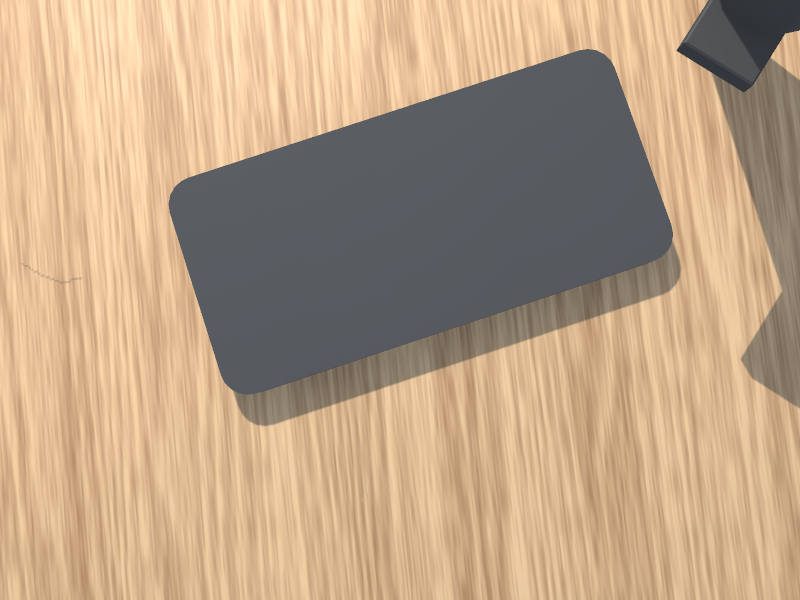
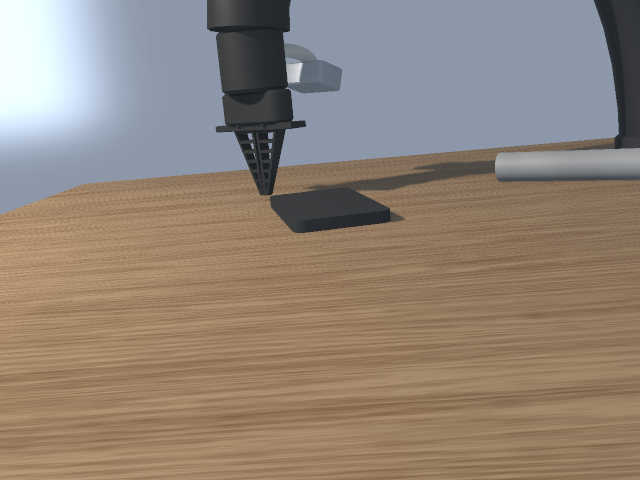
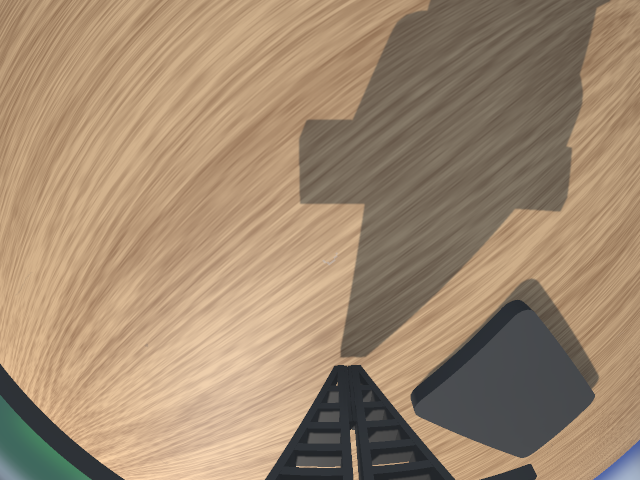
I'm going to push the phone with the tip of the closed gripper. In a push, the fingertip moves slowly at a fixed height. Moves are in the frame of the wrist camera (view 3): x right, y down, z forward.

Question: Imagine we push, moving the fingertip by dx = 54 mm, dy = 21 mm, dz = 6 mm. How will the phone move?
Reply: It slides along with almost no turn.

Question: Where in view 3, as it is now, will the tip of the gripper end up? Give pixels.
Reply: [452, 393]
